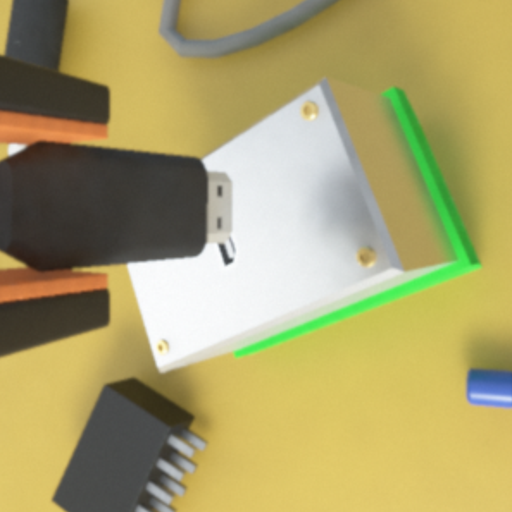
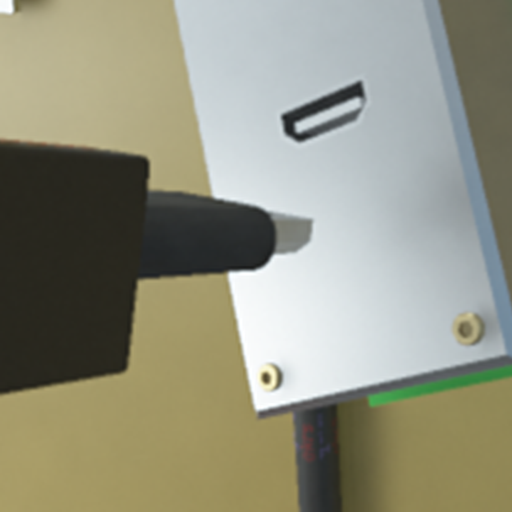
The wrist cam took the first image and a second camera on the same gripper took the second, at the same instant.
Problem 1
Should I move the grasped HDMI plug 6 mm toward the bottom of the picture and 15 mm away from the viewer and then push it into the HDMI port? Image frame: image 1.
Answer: No. Turn the grasped HDMI plug 24° anticlockwise, as seen from its rear end. Then make that move, and push it straight in.
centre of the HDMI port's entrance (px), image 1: (222, 234)
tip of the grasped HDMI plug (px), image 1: (224, 207)
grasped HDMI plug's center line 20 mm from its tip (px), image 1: (150, 206)
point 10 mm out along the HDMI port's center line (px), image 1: (192, 236)
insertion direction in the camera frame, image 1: [0.56, 0.00, 0.83]
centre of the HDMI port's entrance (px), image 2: (323, 114)
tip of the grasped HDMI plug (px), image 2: (267, 228)
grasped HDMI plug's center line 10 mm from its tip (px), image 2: (210, 230)
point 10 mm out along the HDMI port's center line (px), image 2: (277, 107)
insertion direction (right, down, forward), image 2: [0.56, 0.00, 0.83]
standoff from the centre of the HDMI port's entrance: 17 mm
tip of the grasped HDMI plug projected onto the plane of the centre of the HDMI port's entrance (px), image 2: (348, 229)
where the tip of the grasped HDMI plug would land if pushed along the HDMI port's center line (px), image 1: (274, 207)
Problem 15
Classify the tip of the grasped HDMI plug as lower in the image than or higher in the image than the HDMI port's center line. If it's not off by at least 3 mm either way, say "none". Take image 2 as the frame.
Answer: lower
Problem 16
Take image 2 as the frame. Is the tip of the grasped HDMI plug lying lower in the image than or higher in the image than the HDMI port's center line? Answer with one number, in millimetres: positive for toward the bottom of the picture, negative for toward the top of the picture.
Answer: 15
